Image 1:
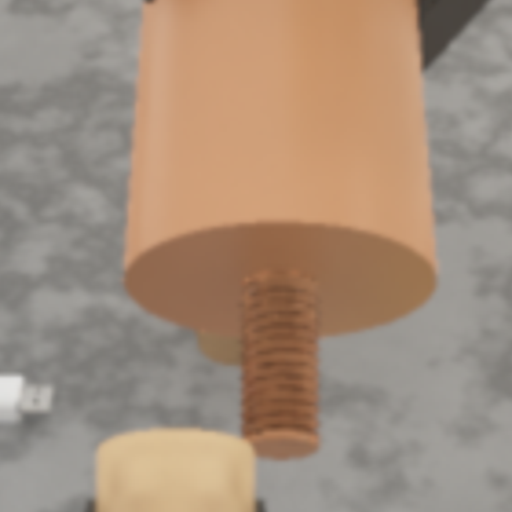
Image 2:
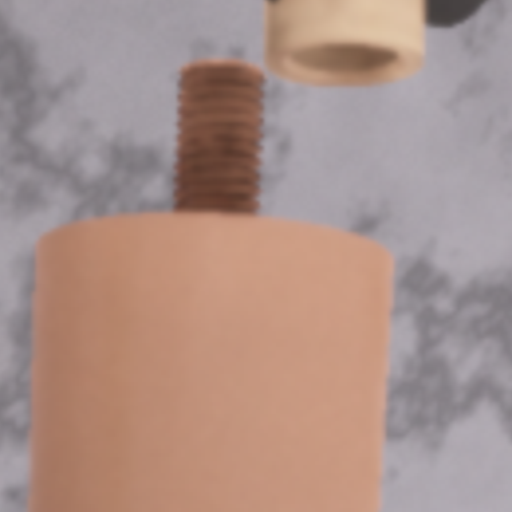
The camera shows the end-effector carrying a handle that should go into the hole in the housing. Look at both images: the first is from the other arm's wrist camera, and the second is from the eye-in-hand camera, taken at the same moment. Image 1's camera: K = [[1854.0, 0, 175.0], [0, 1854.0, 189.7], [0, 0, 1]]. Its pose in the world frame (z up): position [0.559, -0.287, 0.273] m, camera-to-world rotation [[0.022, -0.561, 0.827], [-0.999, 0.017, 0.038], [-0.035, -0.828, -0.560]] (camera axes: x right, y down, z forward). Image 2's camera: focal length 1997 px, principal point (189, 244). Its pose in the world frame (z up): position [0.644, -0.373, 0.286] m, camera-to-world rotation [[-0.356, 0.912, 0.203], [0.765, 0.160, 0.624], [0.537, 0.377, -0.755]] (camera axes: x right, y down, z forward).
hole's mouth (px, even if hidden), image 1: (175, 451)
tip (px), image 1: (280, 449)
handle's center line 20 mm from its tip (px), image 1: (279, 198)
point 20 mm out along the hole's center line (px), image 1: (175, 191)
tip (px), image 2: (222, 71)
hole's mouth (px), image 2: (344, 63)
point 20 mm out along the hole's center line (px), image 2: (344, 351)
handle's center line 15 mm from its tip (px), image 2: (212, 288)
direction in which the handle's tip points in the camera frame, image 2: [0.05, -0.97, 0.23]
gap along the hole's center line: 1.3 mm
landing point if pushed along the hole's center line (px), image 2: (222, 53)
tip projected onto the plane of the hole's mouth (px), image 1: (280, 466)

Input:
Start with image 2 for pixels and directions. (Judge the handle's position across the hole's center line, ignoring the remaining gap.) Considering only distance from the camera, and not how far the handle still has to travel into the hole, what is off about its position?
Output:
It is too close to the camera

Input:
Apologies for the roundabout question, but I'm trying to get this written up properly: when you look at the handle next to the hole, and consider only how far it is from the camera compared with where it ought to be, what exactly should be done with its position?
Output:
Move it farther from the camera

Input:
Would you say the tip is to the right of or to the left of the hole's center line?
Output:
left

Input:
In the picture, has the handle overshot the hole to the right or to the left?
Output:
It has overshot to the left.

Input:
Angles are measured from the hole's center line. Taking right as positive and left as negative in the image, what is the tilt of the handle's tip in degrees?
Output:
2°

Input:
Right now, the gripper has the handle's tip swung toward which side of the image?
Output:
Right
